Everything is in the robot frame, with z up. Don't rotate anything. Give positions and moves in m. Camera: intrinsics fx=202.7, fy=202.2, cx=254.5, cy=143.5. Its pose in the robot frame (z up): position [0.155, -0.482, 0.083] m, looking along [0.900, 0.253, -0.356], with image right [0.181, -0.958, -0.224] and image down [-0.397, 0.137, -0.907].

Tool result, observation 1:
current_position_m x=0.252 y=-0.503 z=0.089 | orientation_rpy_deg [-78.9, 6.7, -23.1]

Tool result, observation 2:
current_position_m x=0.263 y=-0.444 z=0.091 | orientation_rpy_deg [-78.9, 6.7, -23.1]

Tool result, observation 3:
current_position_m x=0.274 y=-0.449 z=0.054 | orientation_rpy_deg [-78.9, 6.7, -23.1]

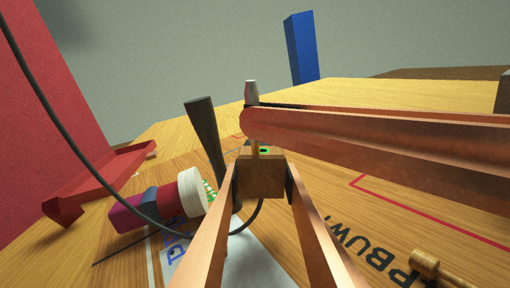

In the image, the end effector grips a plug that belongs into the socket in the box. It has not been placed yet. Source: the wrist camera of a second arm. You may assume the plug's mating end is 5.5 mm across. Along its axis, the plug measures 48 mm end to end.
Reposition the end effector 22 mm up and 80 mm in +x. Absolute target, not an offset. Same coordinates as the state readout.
x=0.354 y=-0.449 z=0.076
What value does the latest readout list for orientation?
[-78.9, 6.7, -23.1]
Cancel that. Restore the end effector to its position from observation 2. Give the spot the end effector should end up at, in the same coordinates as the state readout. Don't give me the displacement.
x=0.263 y=-0.444 z=0.091
